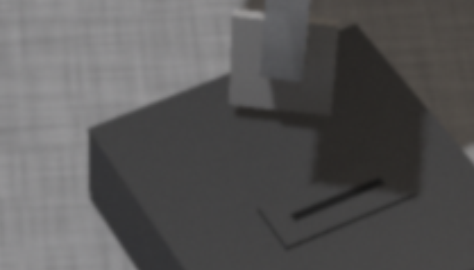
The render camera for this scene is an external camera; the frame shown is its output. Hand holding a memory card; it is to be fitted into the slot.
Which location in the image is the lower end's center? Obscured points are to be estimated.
(280, 107)
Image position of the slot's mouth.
(337, 199)
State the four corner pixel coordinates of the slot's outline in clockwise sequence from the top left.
(289, 214), (379, 177), (385, 184), (295, 221)
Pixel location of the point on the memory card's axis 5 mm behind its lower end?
(280, 93)
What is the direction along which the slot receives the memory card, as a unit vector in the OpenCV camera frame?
[0.06, 0.70, 0.71]
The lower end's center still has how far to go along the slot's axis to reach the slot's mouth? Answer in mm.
6 mm
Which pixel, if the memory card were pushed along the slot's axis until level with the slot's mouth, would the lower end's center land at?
(278, 122)
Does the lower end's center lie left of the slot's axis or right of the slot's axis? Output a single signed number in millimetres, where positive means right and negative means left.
-15
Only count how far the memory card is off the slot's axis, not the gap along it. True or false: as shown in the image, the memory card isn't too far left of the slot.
False
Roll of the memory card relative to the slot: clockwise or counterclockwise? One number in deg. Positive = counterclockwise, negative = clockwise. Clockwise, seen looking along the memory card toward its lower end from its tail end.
-36
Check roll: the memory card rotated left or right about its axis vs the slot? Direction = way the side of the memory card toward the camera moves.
Left
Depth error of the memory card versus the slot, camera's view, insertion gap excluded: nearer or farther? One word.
farther
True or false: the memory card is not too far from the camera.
False
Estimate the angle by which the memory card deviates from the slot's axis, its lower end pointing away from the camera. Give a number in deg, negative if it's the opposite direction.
2
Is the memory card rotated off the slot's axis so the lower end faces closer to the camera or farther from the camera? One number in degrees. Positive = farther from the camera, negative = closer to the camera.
2
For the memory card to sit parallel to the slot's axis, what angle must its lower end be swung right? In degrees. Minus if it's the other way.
-1
